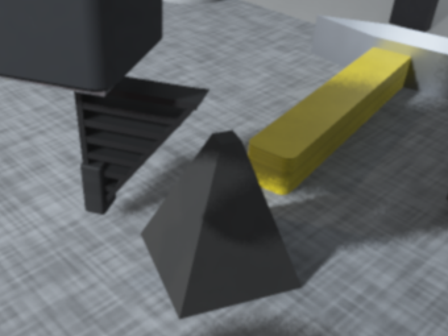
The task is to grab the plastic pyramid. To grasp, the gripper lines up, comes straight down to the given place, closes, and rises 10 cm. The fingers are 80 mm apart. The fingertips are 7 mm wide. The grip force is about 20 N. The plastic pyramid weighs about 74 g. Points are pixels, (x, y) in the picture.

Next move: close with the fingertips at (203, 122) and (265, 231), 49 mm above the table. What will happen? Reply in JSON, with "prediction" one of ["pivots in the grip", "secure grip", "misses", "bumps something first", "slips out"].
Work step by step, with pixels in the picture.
Way in: clear.
The fingers overlap it by 16 mm from their tips.
Width at the pads: 20 mm
Once gripped, the pads press on it about 20° from head-on.
Weight: about 74 g
Center of mass: (219, 227), 3 mm horizontally from the middle of where it's gripped
The pads can hold that.
Answer: {"prediction": "secure grip"}
